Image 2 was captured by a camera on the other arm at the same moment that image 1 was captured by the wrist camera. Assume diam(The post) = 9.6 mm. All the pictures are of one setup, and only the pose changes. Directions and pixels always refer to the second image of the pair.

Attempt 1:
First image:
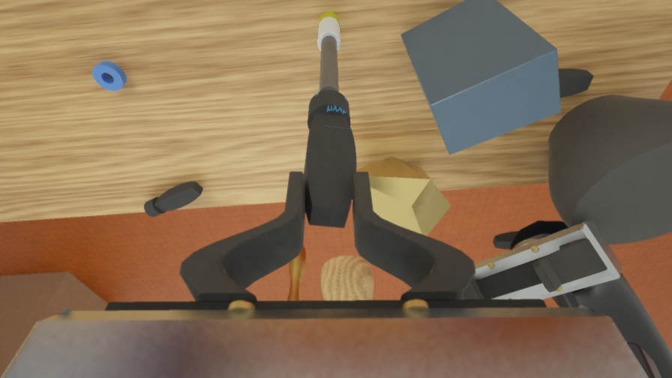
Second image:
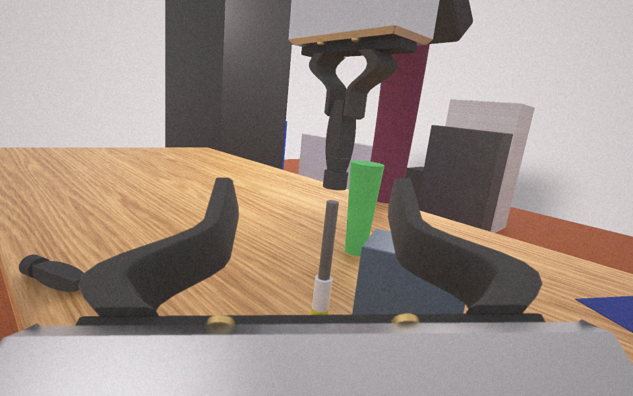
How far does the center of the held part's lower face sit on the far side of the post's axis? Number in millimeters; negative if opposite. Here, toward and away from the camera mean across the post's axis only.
0.0

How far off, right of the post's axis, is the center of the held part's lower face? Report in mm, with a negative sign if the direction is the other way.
0.0

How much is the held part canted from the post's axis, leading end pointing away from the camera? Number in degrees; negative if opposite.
0
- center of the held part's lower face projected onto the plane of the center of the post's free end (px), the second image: (332, 201)

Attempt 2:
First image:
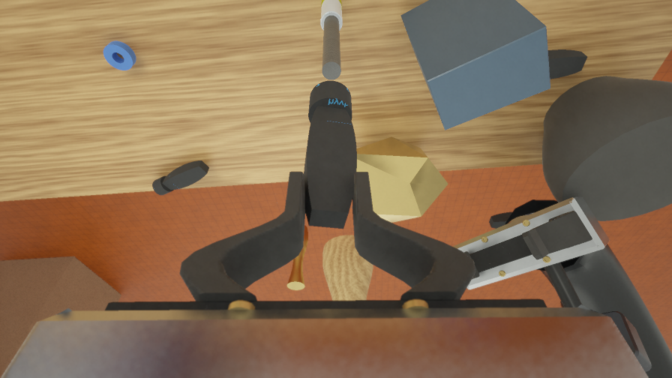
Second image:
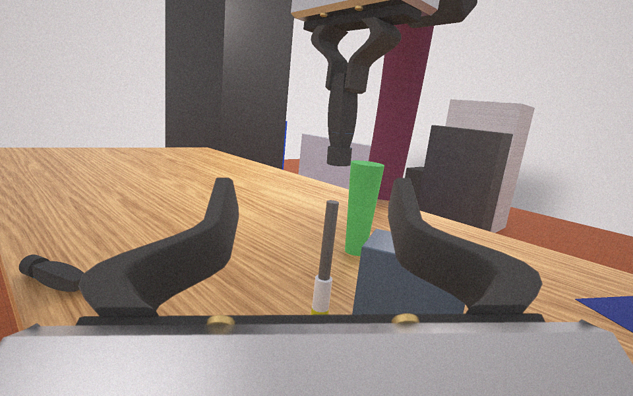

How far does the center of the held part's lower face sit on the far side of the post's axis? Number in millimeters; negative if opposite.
1.6

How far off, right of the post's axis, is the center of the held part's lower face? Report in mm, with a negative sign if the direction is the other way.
1.1

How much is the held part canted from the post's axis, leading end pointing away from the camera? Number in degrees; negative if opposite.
2
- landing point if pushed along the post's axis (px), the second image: (334, 201)

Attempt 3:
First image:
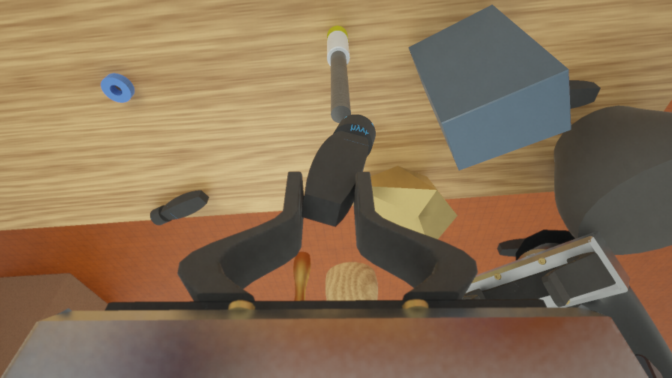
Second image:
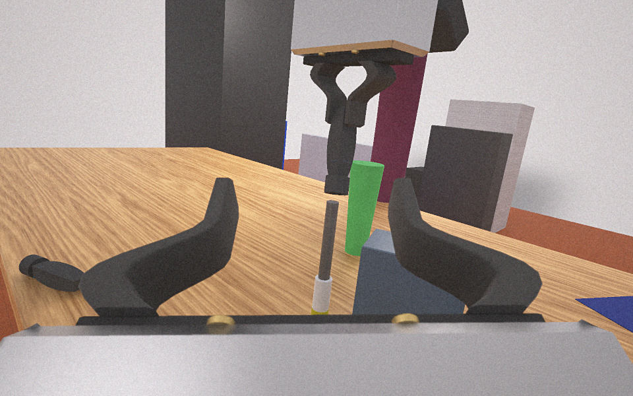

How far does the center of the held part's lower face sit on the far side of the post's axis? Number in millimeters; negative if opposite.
-8.2

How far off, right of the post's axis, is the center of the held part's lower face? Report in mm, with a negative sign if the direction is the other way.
1.7

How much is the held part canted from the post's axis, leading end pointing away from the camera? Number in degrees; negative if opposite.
-19
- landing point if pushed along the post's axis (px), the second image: (334, 204)
